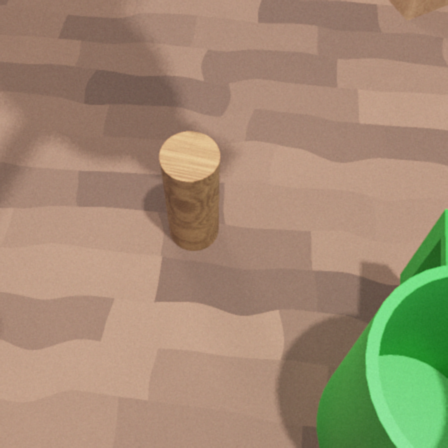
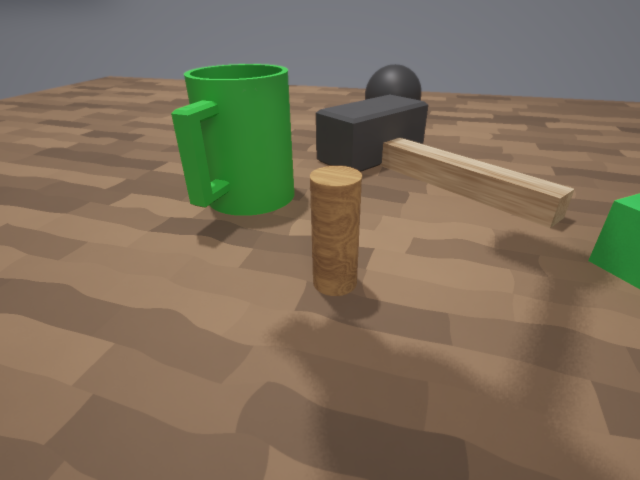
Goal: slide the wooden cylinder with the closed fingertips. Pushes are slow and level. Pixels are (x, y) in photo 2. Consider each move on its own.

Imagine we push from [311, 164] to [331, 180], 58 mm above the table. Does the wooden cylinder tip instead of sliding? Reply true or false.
true

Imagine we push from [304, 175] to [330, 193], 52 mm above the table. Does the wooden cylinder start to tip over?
Yes.
